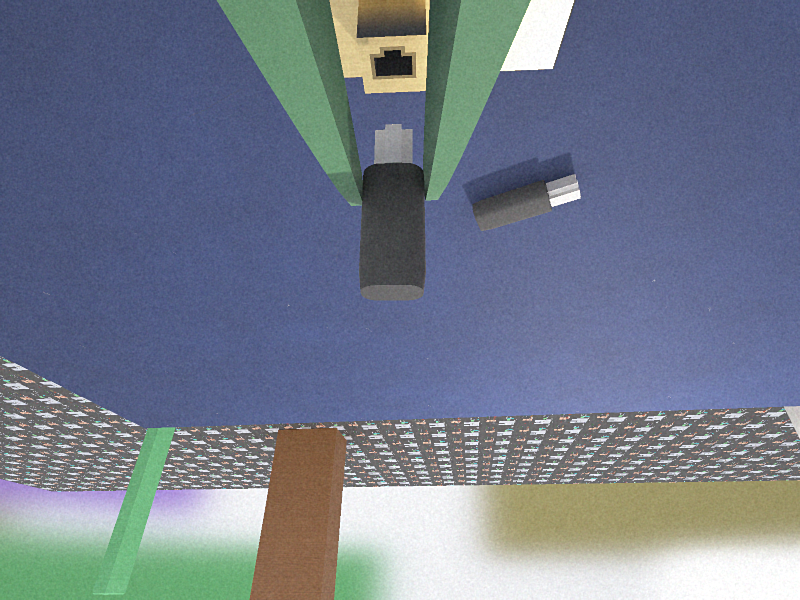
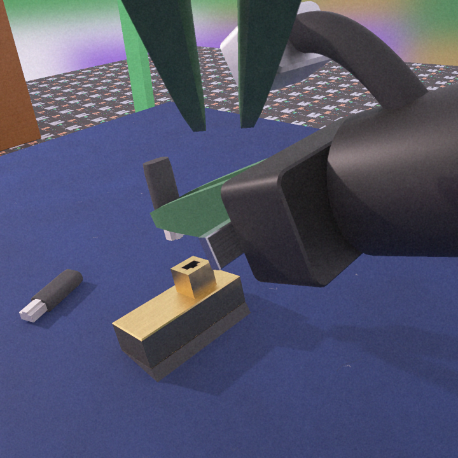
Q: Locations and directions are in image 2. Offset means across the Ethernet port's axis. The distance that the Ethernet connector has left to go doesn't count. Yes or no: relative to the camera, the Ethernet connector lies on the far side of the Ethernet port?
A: Yes
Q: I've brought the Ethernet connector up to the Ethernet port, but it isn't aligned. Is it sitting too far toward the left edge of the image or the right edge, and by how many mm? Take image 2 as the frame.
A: The left edge, 4.9 mm
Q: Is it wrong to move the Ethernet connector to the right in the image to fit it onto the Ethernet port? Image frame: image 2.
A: No
